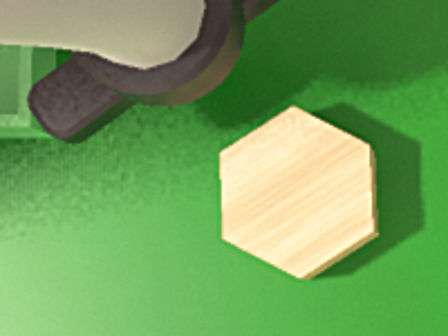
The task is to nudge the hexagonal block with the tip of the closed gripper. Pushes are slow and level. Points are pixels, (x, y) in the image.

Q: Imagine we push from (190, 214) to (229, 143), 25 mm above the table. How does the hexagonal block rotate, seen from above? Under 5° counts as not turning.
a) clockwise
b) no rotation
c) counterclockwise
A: a
